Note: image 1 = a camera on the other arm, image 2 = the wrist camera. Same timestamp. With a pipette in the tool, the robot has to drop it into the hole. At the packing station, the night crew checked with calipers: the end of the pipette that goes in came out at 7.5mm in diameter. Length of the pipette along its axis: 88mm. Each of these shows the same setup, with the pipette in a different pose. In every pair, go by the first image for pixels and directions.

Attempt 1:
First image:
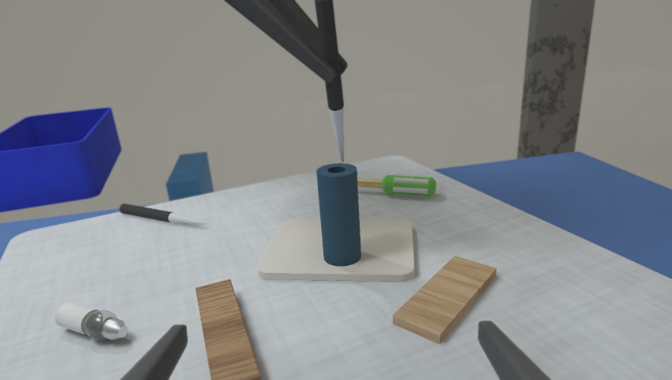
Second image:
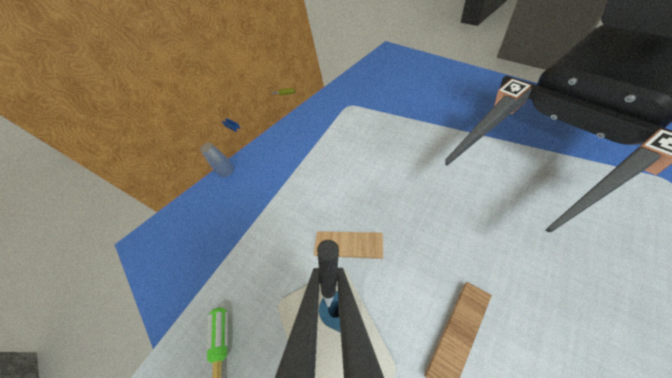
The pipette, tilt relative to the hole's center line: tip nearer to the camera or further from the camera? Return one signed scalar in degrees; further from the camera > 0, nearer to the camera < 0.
11

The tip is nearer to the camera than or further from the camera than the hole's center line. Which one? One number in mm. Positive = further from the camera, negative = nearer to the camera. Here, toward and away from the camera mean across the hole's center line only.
2.4

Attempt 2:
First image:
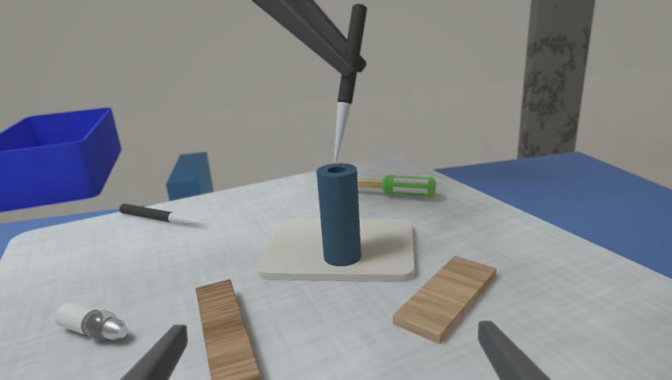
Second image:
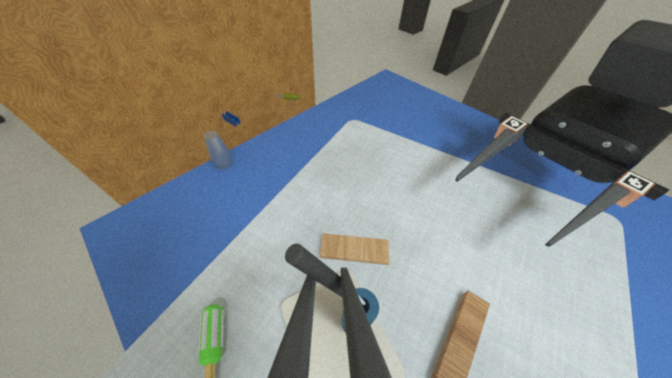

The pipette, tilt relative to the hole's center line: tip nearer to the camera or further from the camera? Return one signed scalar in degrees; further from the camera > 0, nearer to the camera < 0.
-21

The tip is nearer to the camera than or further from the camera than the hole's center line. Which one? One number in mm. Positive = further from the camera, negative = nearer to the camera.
-0.8

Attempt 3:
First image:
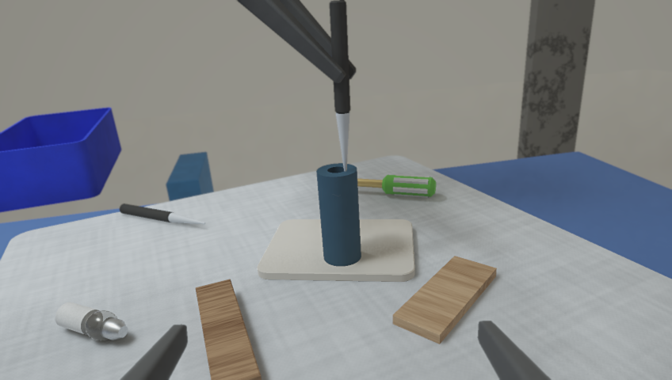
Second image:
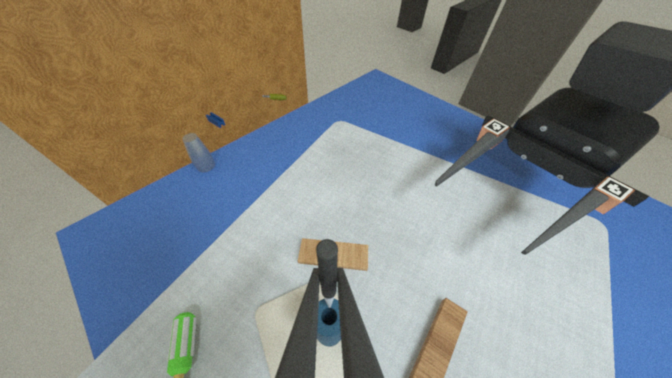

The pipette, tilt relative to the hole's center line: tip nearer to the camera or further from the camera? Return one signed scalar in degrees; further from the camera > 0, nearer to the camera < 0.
0

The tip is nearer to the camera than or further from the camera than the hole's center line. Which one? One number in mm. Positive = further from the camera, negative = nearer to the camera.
-3.4

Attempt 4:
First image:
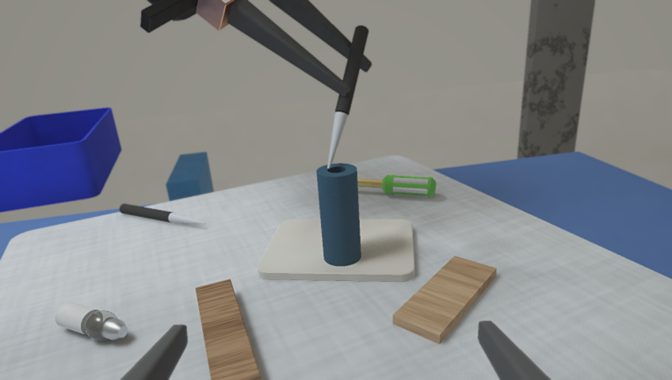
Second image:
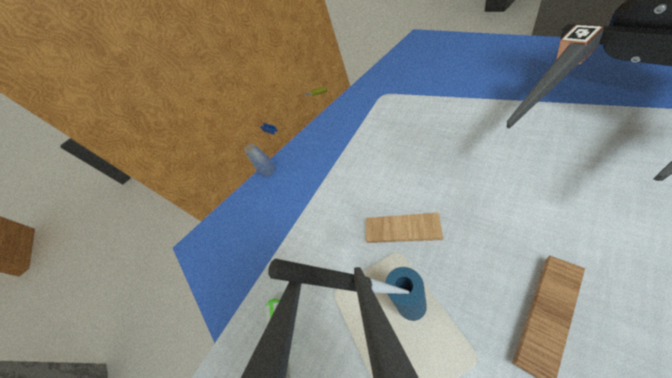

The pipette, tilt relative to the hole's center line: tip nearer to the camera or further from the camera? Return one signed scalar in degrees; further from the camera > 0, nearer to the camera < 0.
-31

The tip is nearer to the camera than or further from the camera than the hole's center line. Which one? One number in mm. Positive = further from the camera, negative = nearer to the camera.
1.2

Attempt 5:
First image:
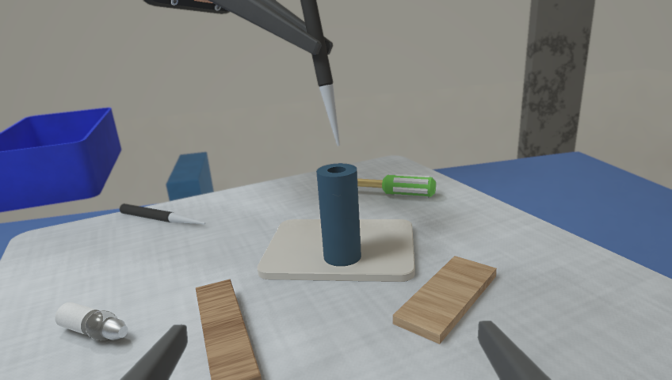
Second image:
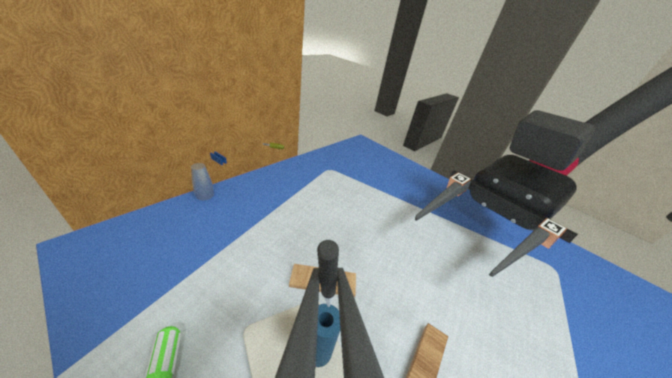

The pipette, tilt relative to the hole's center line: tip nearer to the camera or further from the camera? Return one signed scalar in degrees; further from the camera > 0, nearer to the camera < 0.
-14

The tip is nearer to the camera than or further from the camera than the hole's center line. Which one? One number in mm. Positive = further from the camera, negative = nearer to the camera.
-1.3
